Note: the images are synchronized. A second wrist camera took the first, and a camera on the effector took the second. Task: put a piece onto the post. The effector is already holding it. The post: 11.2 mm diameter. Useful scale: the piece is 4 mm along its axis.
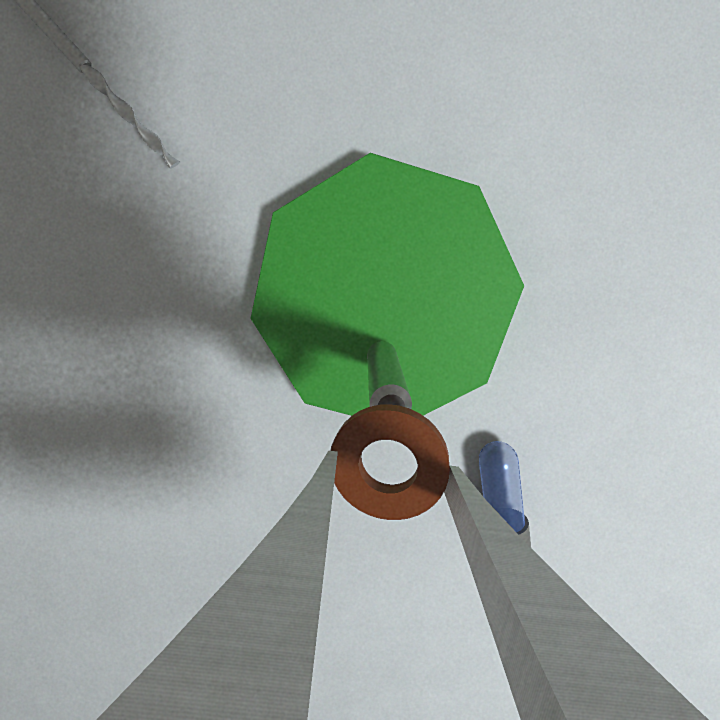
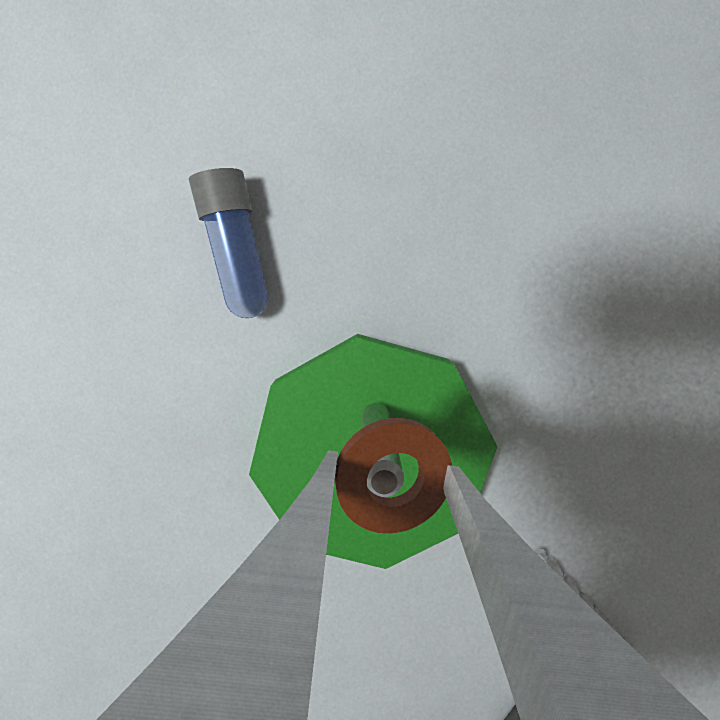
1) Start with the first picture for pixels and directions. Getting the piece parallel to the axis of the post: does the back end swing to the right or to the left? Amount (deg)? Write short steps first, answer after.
Leading end at (389, 458)
10 mm back along its center line: (384, 480)
If it were straight, that would be at (392, 481)
The difference has a component of 7.8 px to the left
At about 4.61 px/mm, that's 7.8 / 4.61 = 1.7 mm
Its back end leans asin(1.7 / 10) = 10° that way, so its leading end points to the right
So: 10° right
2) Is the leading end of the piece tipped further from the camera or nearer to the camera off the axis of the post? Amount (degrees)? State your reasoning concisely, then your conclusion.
Leading end at (389, 458)
10 mm back along its center line: (384, 480)
If it were straight, that would be at (392, 481)
The difference has a component of 1.7 px nearer to the camera
At about 4.08 px/mm, that's 1.7 / 4.08 = 0.4 mm
Its back end leans asin(0.4 / 10) = 2° that way, so its leading end points further from the camera
So: 2° further
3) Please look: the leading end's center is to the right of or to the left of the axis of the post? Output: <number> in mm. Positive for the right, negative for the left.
-2.3
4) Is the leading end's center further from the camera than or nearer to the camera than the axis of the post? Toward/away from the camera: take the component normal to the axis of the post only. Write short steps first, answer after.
The first picture: leading end at (389, 458), post at (391, 407)
The second picture: leading end at (391, 471), post at (384, 482)
Let g be the gap along the axis, d the offset away from the first picture's camera, and s the offset to the right in the first picture
s ≈ -2.3 mm
In the first picture it looks 12.0 mm out along the axis: 0.38 g + 0.92 d + 0.03 s = 12.0
In the second picture it looks -2.2 mm out along the axis: 0.48 g - 0.88 d + 0.03 s = -2.2
Solving: g = 11.2 mm, d = 8.5 mm
So: further
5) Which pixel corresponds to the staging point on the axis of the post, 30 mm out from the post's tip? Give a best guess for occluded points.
(401, 466)
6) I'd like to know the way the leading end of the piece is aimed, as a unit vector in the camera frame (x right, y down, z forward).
[0.18, -0.25, 0.95]
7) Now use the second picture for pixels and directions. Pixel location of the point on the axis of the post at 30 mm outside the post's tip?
(393, 556)
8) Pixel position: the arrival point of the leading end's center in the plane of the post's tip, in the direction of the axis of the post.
(388, 452)
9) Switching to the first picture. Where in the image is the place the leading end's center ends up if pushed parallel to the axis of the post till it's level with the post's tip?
(387, 438)
